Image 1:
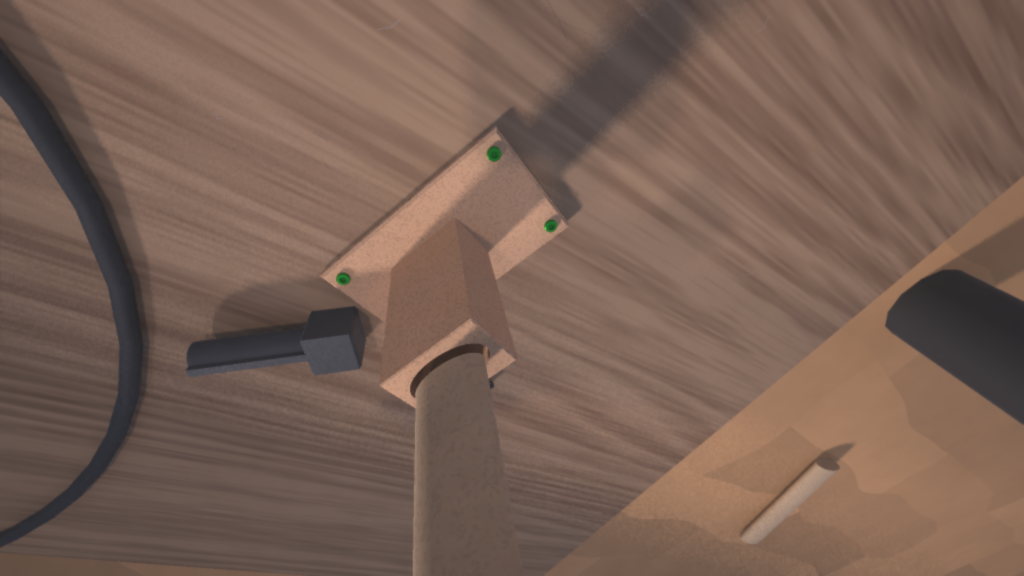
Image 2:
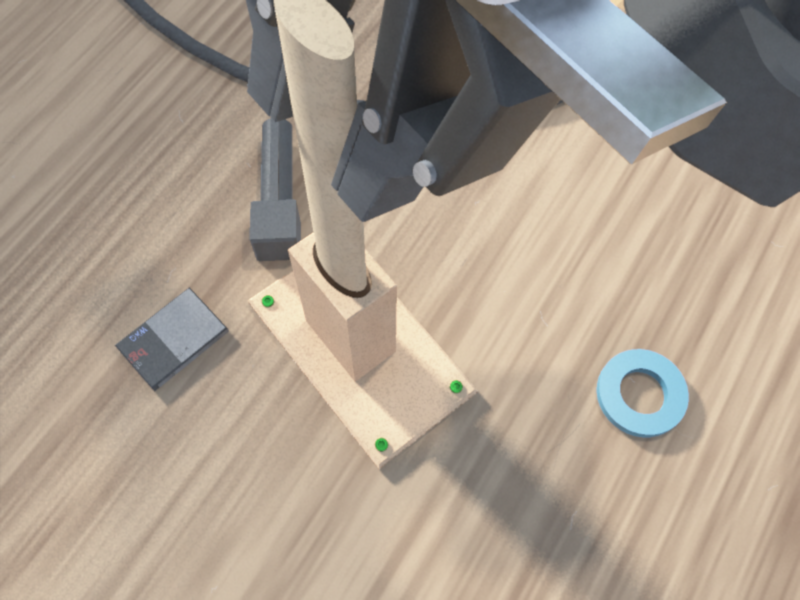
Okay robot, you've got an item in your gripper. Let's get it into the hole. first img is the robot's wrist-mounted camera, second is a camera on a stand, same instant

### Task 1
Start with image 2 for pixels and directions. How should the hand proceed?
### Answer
It's lined up and straight, so guide it straight in.
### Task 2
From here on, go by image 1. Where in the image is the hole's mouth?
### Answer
(449, 373)
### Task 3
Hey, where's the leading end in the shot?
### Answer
(449, 377)
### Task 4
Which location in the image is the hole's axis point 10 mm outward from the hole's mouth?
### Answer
(452, 404)
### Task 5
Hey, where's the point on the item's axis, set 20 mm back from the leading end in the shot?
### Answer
(455, 448)
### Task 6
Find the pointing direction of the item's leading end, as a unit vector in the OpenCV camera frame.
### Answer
[-0.18, -0.55, 0.82]
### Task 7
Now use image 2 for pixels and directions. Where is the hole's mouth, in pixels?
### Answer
(341, 266)
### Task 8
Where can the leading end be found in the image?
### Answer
(341, 264)
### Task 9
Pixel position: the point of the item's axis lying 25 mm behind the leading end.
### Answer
(336, 222)
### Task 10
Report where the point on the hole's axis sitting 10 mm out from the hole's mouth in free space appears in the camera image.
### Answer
(339, 251)
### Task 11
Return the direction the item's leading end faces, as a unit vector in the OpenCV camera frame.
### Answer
[-0.01, 0.41, 0.91]
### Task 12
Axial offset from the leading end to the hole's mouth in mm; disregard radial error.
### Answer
1.7 mm
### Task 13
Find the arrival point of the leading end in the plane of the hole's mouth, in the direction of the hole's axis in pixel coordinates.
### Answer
(341, 266)
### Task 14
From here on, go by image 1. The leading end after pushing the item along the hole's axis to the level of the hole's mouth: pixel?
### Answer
(449, 373)
